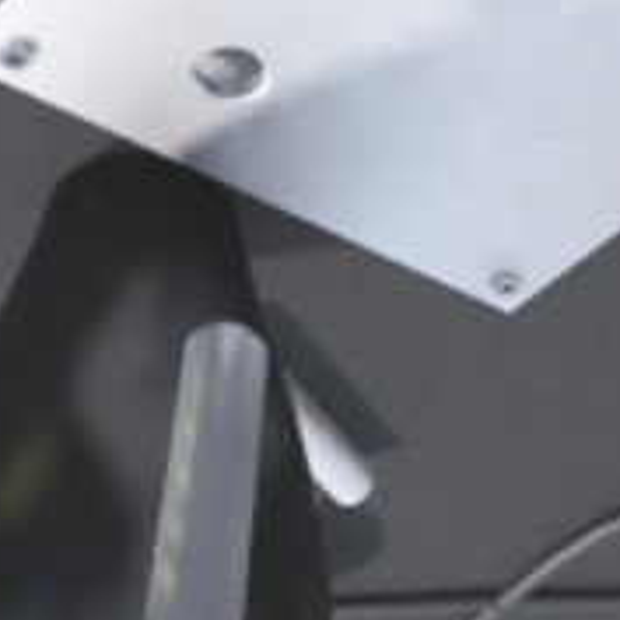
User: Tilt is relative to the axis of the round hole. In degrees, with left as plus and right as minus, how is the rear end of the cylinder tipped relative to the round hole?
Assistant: +5.8°

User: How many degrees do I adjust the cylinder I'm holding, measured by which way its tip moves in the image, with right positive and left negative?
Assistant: -5.8°

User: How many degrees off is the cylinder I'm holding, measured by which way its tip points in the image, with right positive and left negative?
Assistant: 5.8°

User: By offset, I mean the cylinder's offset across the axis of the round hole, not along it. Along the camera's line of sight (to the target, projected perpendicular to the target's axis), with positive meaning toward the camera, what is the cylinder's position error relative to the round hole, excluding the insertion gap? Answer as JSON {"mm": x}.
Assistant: {"mm": -6.0}

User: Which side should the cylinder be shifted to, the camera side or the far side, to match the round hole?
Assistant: The camera side, 6.0 mm.
